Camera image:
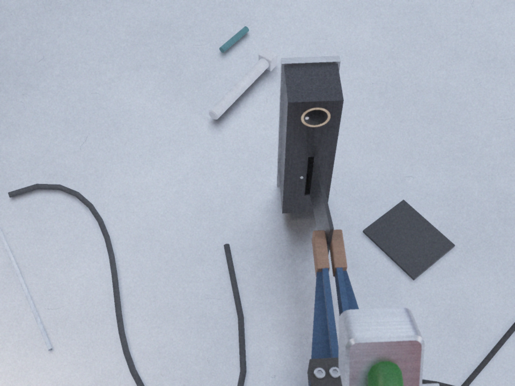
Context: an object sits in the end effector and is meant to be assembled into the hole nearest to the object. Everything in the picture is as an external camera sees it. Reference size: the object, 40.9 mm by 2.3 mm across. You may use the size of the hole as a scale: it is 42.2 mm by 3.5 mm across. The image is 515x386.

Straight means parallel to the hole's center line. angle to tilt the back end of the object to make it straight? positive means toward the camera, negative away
+3.0°

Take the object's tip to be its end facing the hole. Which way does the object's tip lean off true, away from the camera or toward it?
Toward

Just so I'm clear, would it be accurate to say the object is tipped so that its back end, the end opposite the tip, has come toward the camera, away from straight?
No

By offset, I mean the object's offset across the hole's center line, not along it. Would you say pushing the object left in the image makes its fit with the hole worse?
No

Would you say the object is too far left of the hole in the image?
No

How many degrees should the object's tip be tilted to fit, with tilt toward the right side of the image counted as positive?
5.1°

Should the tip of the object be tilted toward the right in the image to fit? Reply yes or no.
yes

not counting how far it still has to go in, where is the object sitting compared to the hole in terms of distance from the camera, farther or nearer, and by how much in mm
nearer, 2.1 mm

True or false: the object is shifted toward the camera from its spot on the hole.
True
